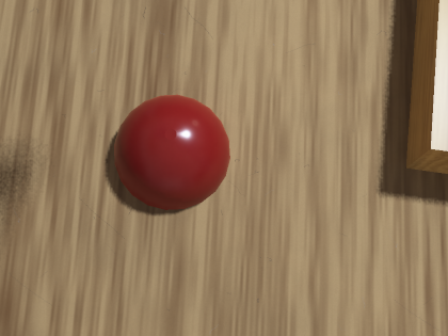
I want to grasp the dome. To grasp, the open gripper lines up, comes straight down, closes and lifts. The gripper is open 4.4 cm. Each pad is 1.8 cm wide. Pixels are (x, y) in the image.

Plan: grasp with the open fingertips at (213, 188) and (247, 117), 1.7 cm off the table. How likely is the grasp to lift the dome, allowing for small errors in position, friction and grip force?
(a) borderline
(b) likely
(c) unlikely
c
